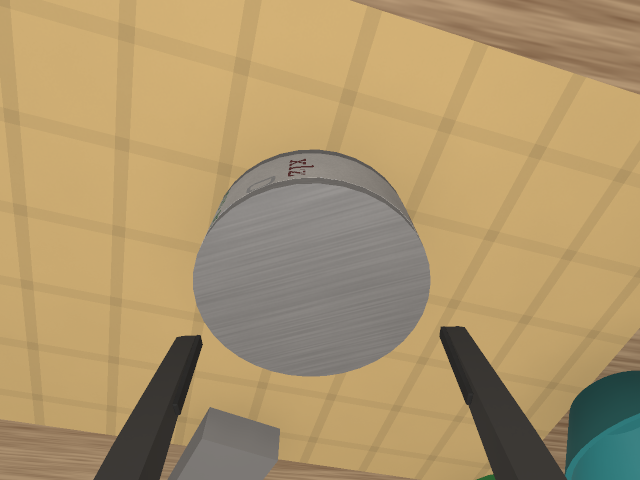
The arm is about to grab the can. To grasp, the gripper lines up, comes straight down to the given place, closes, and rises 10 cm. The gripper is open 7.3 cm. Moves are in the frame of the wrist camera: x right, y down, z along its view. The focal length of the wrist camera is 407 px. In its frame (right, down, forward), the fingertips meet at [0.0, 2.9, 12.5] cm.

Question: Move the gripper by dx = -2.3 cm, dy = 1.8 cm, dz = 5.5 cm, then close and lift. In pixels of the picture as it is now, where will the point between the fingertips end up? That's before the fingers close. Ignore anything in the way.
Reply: [268, 346]

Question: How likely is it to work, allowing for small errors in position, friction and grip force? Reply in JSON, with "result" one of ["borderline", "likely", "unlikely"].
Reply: {"result": "unlikely"}

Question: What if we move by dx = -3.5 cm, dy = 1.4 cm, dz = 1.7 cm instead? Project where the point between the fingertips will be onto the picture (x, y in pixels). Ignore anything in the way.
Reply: [220, 364]

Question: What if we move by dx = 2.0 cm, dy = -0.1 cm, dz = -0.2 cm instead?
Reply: [387, 332]
